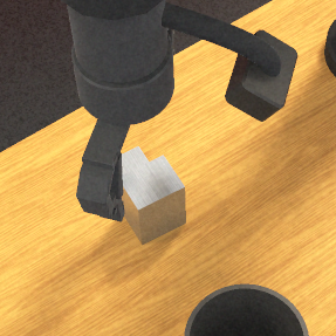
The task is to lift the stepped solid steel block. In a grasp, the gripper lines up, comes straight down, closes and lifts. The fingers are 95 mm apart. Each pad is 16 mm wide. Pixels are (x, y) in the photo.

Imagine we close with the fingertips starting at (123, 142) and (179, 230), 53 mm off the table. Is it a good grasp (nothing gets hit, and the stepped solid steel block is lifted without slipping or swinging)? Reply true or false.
true
